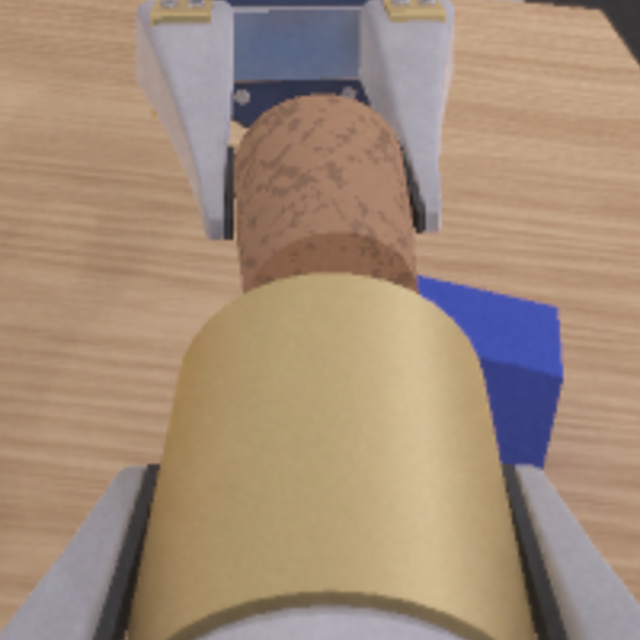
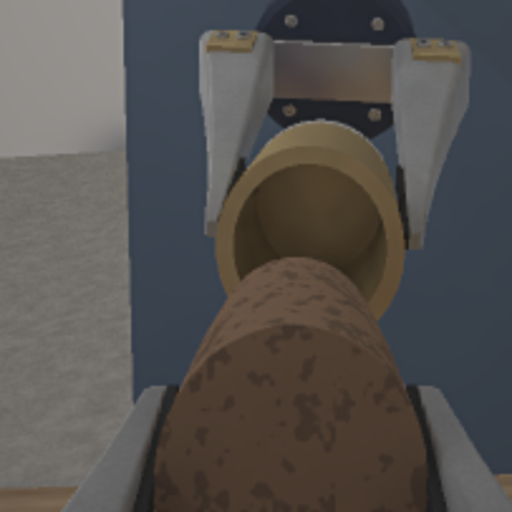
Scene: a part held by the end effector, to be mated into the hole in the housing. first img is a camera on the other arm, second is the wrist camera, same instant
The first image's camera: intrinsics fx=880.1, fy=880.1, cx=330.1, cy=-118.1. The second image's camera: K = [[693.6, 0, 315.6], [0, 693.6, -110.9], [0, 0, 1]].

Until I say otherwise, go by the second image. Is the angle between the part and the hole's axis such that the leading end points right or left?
Left
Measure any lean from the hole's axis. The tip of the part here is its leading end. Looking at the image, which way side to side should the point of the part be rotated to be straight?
Right
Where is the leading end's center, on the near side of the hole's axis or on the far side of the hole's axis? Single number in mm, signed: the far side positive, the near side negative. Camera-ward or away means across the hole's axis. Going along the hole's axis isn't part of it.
9.1
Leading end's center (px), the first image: [332, 304]
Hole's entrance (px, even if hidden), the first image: [330, 399]
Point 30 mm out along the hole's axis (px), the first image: [330, 247]
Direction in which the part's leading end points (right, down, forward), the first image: [0.07, 0.30, -0.95]
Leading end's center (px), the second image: [295, 344]
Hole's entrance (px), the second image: [309, 245]
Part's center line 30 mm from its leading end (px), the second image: [292, 440]
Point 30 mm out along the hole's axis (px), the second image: [297, 296]
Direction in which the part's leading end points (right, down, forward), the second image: [-0.01, 0.19, 0.98]
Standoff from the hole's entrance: 27.0 mm
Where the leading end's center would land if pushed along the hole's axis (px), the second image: [306, 289]
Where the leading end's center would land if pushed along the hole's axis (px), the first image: [332, 449]
